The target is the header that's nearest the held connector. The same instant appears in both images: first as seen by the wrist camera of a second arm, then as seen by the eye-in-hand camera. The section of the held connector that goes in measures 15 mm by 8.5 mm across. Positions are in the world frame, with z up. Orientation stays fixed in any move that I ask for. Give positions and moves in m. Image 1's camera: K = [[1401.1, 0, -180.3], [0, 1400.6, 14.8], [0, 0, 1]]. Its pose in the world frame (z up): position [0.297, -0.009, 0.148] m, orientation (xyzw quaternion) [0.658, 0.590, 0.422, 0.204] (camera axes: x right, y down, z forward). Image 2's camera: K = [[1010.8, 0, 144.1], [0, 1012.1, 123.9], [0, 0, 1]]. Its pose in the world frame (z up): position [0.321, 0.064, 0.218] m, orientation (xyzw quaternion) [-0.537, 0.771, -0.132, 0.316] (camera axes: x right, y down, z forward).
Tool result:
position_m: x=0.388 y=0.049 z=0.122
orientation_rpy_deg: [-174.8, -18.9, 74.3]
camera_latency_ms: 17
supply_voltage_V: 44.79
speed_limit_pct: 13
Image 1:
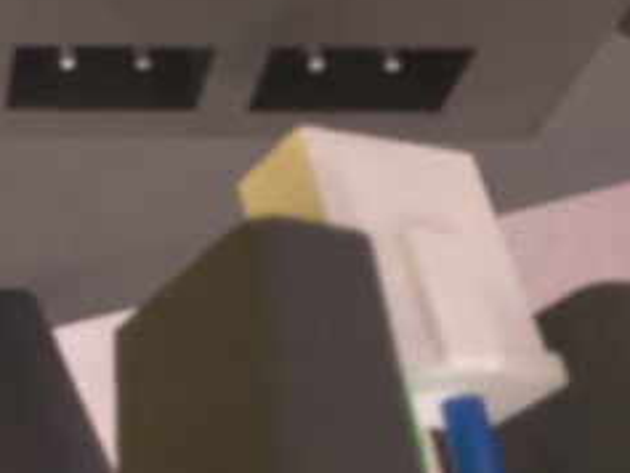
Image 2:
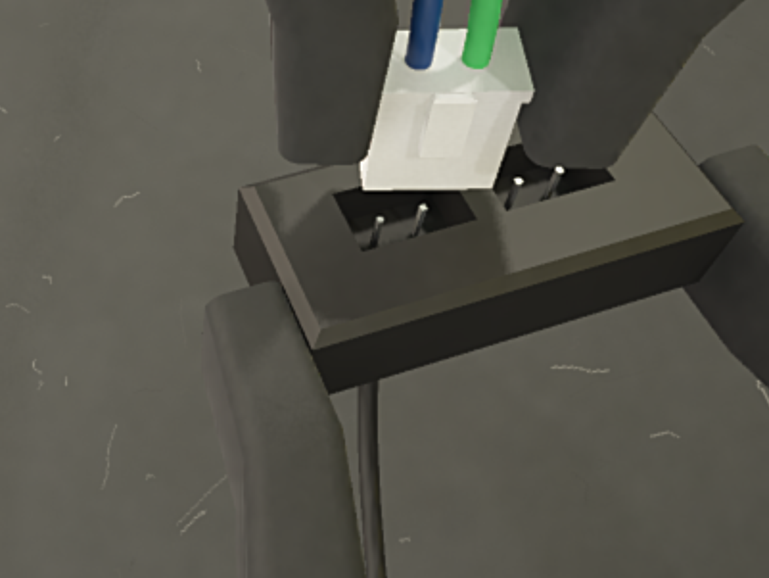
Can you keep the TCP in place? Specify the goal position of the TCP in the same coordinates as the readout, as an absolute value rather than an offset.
x=0.388 y=0.049 z=0.122
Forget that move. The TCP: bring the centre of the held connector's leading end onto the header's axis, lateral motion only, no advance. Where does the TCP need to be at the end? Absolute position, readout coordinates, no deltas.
x=0.387 y=0.050 z=0.123
